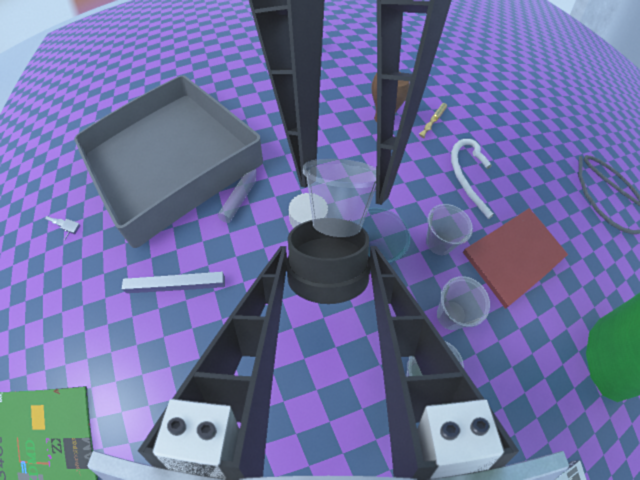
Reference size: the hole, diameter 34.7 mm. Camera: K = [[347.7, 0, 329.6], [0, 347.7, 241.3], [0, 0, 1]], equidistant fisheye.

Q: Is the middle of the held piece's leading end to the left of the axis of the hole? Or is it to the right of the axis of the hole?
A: right
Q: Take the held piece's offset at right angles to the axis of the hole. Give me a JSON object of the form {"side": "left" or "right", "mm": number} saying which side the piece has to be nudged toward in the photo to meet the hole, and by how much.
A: {"side": "left", "mm": 4.0}
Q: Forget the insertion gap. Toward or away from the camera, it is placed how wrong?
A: Too far away from the camera
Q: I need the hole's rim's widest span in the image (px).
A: 75
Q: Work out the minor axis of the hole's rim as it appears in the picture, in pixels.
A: 39
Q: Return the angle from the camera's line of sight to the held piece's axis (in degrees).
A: 64
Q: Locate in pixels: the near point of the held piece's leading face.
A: [337, 236]
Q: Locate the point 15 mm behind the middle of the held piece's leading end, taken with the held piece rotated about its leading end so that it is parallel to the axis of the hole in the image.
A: [337, 196]
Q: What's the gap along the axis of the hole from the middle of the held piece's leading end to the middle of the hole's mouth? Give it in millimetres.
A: 1.3 mm
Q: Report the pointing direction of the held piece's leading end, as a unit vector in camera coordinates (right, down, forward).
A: [-0.09, 0.87, 0.48]
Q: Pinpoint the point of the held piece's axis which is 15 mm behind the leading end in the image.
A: [340, 196]
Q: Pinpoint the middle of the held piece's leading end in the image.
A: [337, 225]
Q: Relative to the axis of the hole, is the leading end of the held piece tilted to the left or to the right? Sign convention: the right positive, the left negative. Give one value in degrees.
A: -5
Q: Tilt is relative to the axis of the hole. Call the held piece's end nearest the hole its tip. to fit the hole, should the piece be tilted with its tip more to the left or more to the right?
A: right
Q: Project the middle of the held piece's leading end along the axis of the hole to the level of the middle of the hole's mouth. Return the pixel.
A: [337, 227]
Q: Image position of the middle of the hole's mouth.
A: [328, 237]
